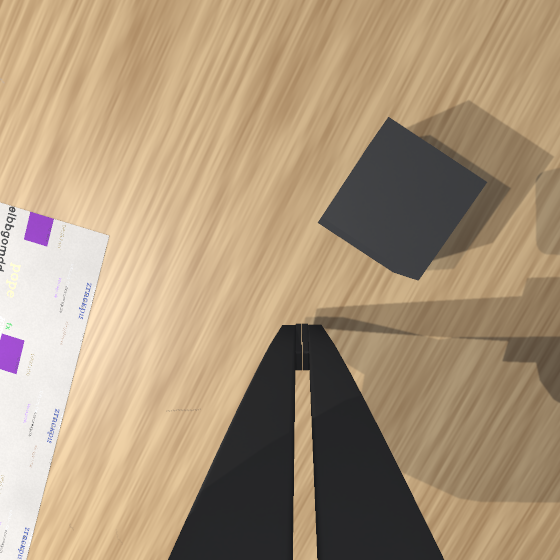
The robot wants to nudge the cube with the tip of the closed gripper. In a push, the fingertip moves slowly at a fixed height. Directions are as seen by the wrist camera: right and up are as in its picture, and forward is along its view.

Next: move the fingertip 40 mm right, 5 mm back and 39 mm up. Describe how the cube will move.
It slides, and turns counterclockwise by about 40° (seen from above).
